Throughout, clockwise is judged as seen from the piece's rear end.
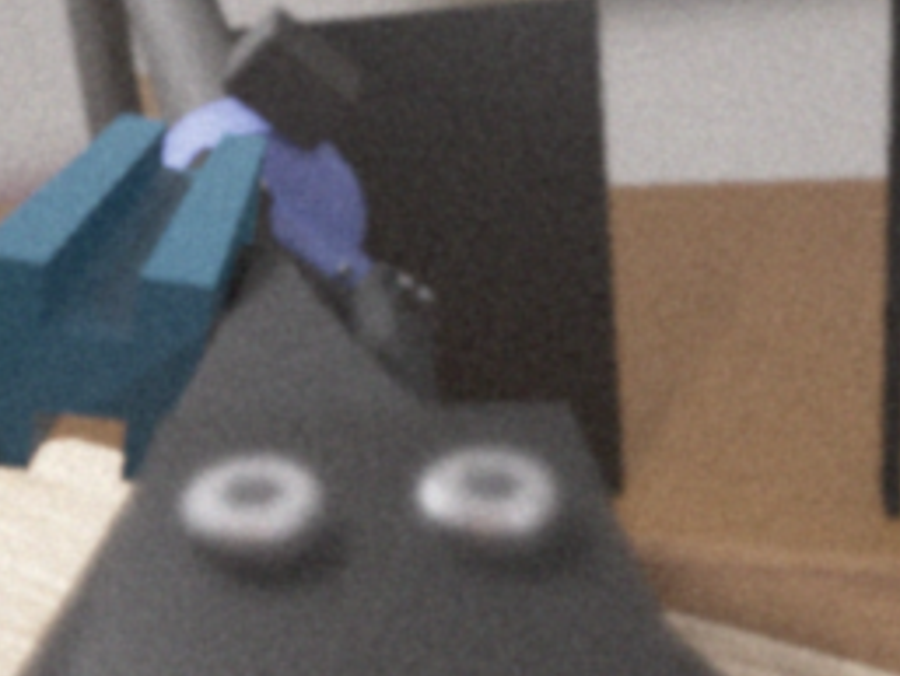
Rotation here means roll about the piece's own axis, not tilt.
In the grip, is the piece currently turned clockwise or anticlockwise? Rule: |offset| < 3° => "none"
Clockwise
